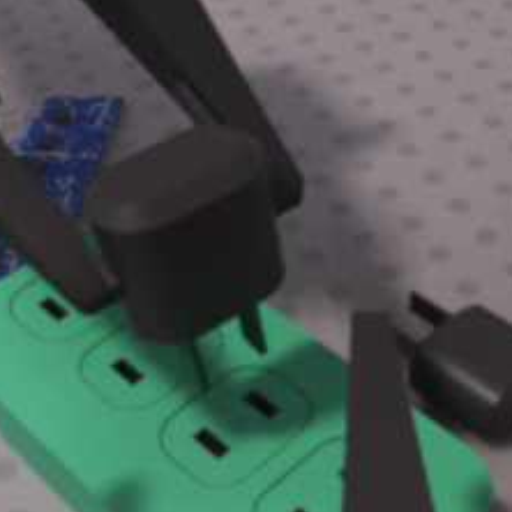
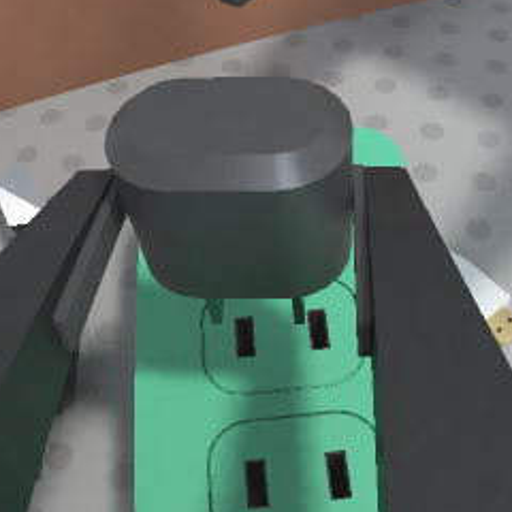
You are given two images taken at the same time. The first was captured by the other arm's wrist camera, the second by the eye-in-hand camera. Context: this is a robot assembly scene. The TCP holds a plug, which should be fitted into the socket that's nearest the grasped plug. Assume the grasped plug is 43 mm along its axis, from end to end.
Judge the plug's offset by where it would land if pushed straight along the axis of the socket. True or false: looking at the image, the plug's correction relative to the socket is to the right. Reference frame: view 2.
True
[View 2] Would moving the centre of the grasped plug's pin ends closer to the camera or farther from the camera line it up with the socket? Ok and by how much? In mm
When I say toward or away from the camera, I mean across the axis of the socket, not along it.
Farther, 2.5 mm
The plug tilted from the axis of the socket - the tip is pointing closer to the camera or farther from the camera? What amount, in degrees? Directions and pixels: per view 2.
Farther, 2°
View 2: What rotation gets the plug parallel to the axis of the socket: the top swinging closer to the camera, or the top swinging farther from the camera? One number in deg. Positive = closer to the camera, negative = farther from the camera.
-2
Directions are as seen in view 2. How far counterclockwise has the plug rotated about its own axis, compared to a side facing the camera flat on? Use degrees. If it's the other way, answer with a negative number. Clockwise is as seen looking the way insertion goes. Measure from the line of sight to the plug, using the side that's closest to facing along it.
-13
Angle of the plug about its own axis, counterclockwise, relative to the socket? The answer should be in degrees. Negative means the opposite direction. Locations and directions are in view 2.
-7
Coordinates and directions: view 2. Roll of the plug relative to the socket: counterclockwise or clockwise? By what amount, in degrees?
Clockwise, 7°
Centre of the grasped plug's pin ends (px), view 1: (227, 363)
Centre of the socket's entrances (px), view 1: (236, 423)
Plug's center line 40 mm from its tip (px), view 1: (176, 181)
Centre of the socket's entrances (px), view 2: (281, 333)
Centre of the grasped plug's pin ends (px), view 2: (259, 308)
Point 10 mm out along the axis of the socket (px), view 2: (276, 302)
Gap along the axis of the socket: 13.2 mm
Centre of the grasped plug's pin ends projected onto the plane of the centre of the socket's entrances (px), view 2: (267, 348)
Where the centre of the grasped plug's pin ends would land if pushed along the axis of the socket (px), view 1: (238, 407)
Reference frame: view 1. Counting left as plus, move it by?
1.0 mm
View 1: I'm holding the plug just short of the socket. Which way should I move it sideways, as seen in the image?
Left.
